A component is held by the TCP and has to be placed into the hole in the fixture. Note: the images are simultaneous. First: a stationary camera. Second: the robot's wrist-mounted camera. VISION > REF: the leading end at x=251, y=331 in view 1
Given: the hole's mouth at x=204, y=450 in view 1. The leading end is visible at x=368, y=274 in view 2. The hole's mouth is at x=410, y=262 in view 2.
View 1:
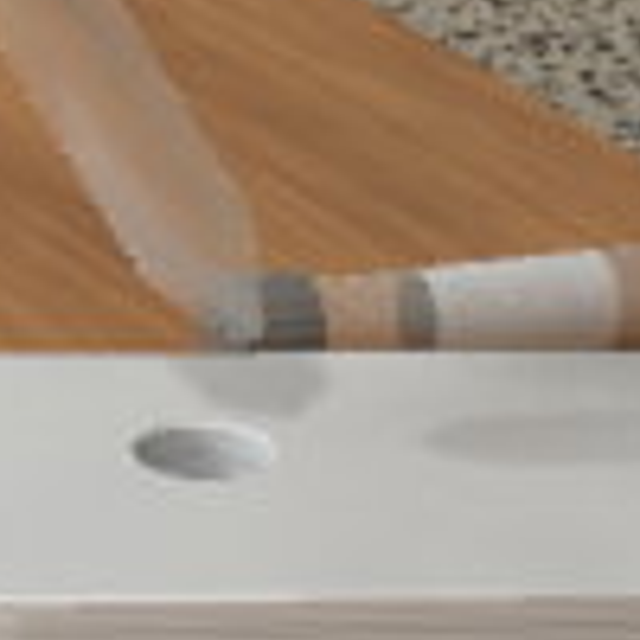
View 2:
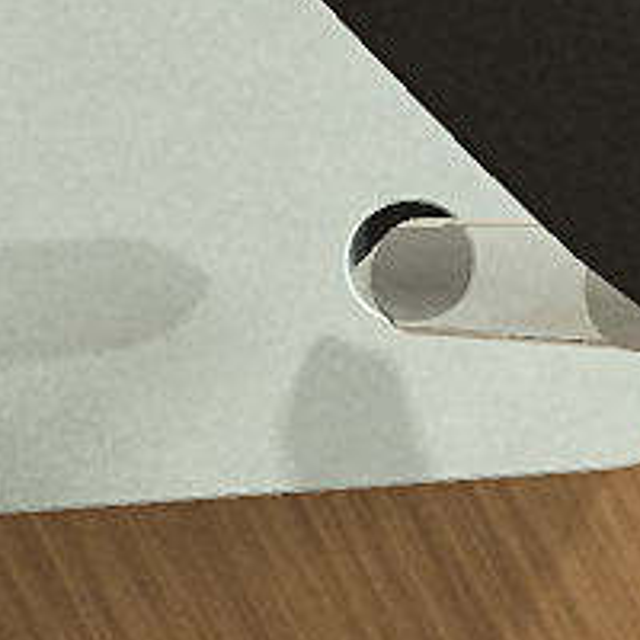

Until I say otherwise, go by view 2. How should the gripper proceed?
Swing the component's tail end 33 degrees left, pivoting on its leading end. Shift the component 3.7 mm right. Then guide it straight in.
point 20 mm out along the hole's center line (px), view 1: x=215, y=243
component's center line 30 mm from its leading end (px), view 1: x=86, y=67
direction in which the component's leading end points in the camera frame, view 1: [0.48, 0.82, 0.29]
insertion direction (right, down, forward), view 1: [-0.06, 0.97, 0.24]
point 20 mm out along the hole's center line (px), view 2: x=404, y=275
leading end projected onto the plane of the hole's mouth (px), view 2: x=373, y=266
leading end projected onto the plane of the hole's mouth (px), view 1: x=244, y=448
